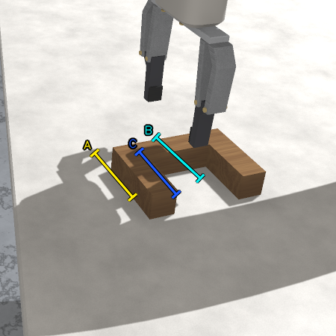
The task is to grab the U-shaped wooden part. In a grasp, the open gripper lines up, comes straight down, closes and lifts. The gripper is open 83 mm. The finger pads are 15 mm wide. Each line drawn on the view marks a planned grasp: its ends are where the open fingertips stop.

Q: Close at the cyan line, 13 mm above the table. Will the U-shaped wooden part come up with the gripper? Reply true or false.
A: true
